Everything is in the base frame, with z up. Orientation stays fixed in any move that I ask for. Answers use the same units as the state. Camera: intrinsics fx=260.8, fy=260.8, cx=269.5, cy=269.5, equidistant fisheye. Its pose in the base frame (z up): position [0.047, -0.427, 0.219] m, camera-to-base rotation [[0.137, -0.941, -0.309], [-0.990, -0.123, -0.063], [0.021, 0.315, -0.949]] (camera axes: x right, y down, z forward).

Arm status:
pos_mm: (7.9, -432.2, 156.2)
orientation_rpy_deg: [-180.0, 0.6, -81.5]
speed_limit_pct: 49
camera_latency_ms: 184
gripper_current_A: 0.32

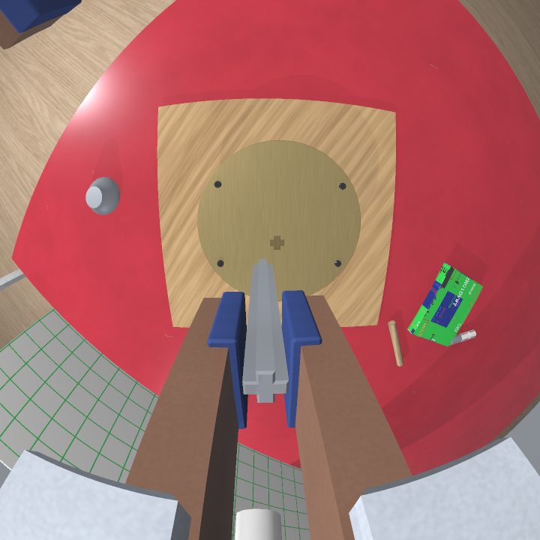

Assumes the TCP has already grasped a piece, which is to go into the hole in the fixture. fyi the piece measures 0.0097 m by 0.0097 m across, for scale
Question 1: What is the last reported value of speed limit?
49%
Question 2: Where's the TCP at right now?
(7.9, -432.2, 156.2)
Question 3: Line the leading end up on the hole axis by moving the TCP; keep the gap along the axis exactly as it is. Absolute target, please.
(7.5, -442.6, 156.2)
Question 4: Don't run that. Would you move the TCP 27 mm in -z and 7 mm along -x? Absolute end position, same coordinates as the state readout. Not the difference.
(0.9, -432.2, 129.2)
